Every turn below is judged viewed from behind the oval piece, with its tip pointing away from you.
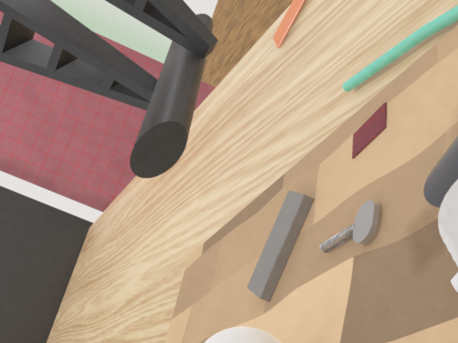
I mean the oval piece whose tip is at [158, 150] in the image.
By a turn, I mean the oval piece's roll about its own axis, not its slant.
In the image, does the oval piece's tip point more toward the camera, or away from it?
Toward
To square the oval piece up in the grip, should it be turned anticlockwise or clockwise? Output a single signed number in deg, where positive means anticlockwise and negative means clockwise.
-13.4
